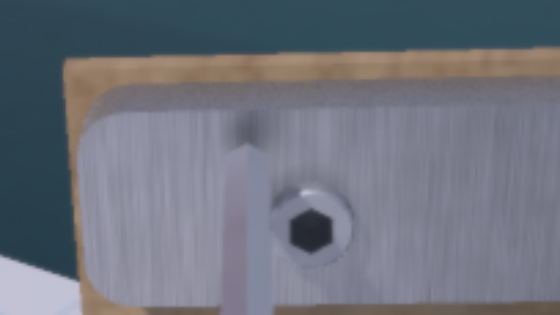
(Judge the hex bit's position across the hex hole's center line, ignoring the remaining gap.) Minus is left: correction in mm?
7.5 mm
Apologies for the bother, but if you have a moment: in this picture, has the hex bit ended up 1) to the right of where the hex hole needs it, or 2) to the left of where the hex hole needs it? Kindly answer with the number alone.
2
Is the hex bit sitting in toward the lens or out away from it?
in
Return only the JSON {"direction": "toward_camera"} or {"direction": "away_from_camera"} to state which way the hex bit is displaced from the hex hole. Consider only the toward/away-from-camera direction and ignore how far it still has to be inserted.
{"direction": "toward_camera"}
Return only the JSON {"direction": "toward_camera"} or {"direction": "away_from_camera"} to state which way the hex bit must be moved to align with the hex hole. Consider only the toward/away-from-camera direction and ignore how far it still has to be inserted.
{"direction": "away_from_camera"}
